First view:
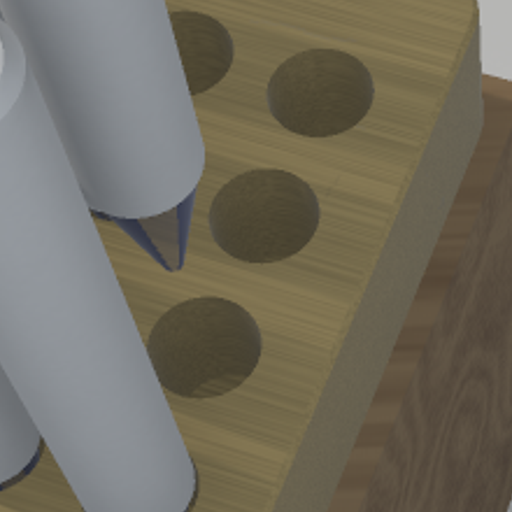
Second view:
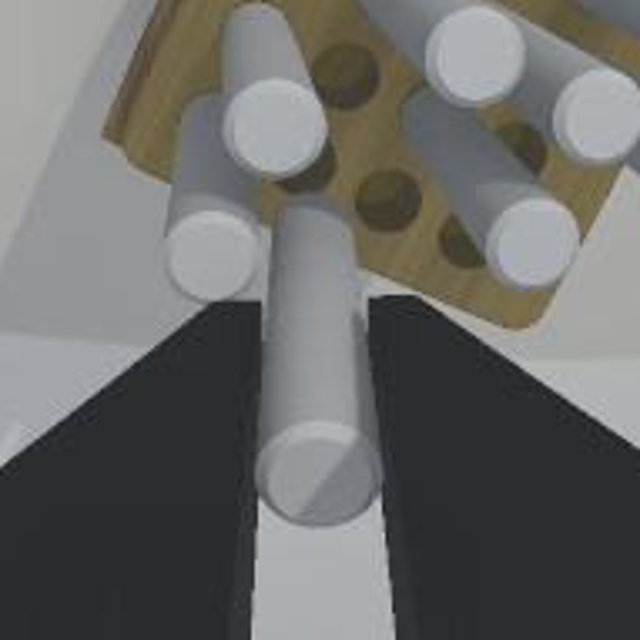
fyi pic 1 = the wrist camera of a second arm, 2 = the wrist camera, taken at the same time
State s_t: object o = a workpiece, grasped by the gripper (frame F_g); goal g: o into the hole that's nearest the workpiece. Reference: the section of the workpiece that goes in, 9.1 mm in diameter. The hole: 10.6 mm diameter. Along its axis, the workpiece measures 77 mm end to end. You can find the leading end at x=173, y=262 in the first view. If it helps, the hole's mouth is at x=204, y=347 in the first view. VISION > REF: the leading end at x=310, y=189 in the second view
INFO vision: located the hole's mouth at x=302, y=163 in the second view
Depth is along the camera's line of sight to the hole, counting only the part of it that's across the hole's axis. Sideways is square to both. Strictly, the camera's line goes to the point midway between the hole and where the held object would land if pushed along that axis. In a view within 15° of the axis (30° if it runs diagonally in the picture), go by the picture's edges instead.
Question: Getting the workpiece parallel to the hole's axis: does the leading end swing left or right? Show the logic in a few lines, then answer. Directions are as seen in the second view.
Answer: Leading end at x=310, y=189
50 mm back along its center line: x=315, y=341
If it were straight, that would be at x=349, y=333
The difference has a component of 34.8 px left
At about 10.14 px/mm, that's 34.8 / 10.14 = 3.4 mm
Its tail end leans asin(3.4 / 50) = 4° that way, so its leading end points right
Answer: Left

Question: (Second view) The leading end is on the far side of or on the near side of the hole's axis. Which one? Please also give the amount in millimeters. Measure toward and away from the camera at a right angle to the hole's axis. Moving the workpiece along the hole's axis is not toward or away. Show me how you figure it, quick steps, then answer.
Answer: The second view: leading end at x=310, y=189, hole at x=302, y=163
The first view: leading end at x=173, y=262, hole at x=204, y=347
Let g be the gap along the axis, d the offset away from the second view's camera, and s the offset to the right in the second view
s ≈ 0.2 mm
In the second view it looks 3.9 mm out along the axis: 0.27 g + 0.96 d = 3.9
In the first view it looks 7.5 mm out along the axis: 0.49 g + 0.02 d + 0.87 s = 7.5
Solving: g = 15.0 mm, d = -0.1 mm
Answer: 0.1 mm to the near side
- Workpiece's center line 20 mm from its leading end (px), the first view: x=129, y=137
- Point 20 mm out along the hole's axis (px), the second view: x=312, y=201
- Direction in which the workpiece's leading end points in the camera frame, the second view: [0.03, -0.18, 0.98]
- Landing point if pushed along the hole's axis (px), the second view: x=303, y=161
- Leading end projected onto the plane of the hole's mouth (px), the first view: x=202, y=346
